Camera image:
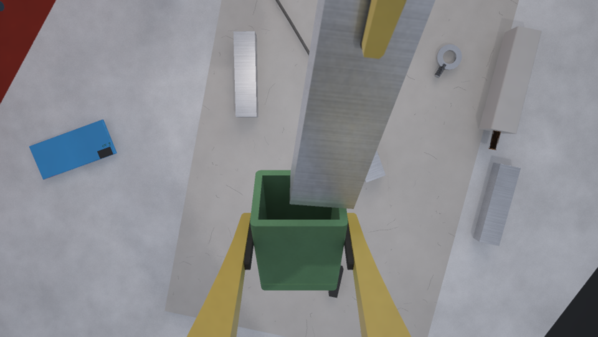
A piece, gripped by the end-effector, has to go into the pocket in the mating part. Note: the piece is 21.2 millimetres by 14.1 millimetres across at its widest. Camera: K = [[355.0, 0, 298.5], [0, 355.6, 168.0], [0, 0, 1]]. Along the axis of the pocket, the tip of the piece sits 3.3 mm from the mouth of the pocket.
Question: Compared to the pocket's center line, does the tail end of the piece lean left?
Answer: no
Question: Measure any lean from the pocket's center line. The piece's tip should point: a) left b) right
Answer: b
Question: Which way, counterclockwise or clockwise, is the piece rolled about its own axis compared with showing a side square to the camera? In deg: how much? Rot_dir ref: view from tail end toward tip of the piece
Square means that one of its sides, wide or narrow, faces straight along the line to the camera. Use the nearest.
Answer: 14° counterclockwise
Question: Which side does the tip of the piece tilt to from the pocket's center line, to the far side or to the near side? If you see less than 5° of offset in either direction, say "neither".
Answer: neither
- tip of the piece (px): (321, 190)
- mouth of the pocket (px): (299, 196)
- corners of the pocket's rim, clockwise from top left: (262, 175), (335, 175), (339, 219), (258, 219)
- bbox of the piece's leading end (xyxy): [289, 172, 353, 209]
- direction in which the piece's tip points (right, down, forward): [-0.12, 0.68, 0.72]
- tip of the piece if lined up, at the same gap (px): (299, 190)
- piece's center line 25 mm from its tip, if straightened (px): (324, 134)
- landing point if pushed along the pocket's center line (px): (320, 196)
